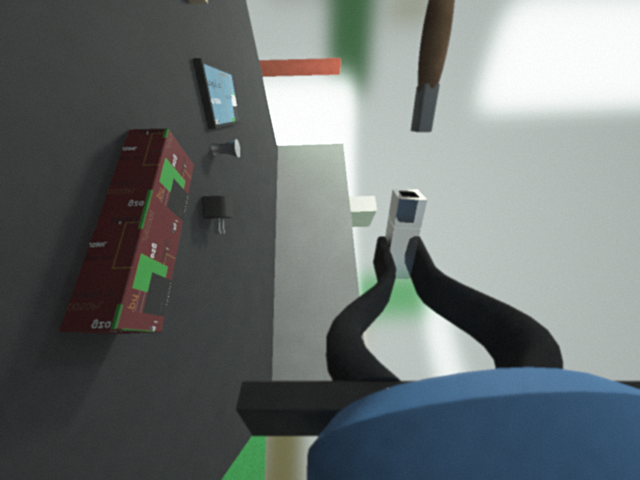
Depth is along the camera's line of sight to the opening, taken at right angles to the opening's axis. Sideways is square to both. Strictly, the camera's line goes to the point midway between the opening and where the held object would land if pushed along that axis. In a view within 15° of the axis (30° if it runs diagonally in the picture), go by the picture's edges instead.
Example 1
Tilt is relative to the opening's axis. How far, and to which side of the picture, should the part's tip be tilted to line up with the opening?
2° to the left
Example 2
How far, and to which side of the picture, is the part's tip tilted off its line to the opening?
2° to the right
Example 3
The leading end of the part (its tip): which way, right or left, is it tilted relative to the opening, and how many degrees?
Right, 2°
